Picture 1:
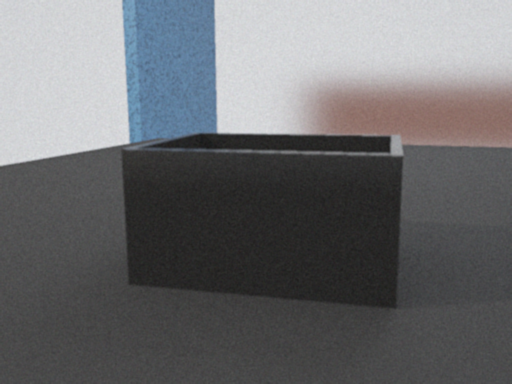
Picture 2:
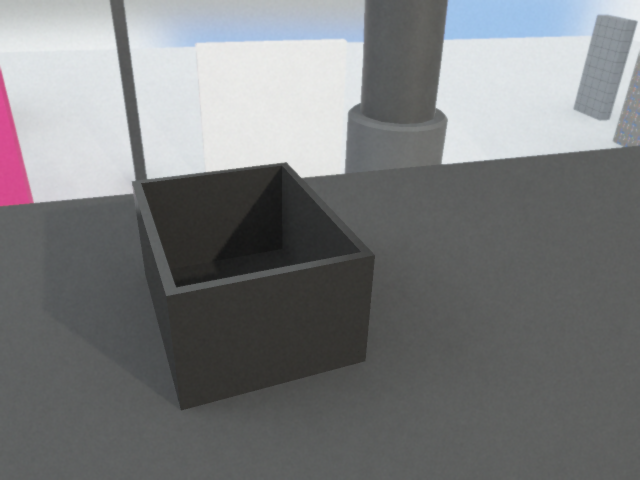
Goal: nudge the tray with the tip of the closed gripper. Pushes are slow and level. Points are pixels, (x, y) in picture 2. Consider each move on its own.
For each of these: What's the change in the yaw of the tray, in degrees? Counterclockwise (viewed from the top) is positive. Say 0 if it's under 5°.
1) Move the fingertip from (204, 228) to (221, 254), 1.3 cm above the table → 0
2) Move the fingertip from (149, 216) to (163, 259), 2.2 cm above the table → 16
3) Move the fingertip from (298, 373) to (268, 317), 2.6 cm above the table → 0
